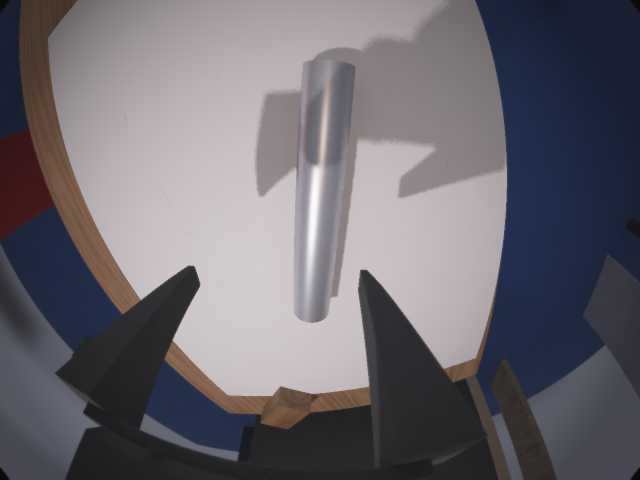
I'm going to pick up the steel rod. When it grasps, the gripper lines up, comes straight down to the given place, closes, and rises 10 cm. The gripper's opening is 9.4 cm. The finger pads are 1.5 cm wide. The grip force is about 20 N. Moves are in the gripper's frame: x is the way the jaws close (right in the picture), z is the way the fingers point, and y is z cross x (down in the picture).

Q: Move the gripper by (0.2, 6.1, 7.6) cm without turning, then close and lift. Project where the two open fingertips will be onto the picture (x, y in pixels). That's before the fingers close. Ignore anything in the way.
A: (248, 279) and (346, 282)

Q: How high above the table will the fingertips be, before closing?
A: 0.4 cm

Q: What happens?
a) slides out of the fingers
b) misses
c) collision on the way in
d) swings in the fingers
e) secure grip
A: d

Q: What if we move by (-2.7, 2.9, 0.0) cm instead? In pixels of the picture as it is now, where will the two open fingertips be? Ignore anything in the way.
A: (177, 305) and (310, 316)

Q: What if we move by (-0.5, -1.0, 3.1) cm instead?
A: (207, 236) and (347, 237)
